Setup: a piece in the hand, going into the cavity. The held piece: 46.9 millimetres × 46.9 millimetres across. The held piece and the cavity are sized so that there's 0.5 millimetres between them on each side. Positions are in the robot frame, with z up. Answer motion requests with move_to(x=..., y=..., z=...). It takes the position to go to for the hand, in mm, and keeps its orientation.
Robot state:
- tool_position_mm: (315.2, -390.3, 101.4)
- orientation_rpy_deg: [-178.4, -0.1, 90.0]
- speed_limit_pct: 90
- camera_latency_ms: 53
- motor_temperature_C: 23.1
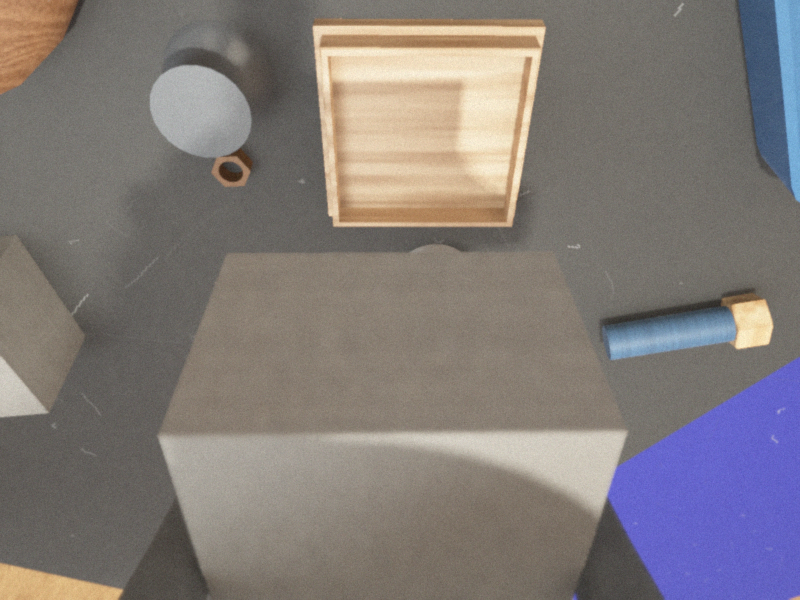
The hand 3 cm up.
move_to(x=315.2, y=-390.3, z=131.4)
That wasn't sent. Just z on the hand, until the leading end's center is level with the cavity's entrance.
move_to(x=315.2, y=-390.3, z=23.4)
